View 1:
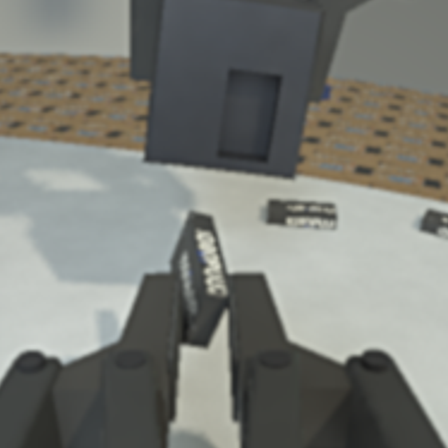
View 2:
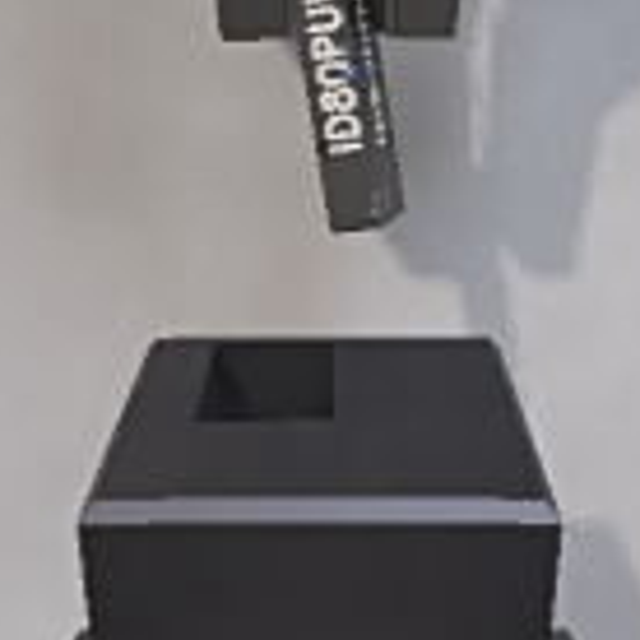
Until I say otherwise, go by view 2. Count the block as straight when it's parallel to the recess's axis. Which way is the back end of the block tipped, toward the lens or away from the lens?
Away from the lens
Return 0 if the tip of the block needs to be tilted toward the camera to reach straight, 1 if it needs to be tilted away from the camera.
1
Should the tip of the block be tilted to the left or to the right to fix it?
The tip should be tilted to the left.
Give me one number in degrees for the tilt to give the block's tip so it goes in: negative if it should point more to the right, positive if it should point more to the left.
+9°
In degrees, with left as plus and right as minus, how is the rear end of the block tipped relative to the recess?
+9°
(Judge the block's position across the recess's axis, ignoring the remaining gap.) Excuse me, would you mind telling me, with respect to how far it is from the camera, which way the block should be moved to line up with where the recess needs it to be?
Nearer the camera
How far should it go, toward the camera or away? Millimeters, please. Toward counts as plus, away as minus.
+27.5 mm
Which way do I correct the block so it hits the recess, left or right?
left
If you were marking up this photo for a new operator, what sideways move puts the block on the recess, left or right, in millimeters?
Left, 10.0 mm
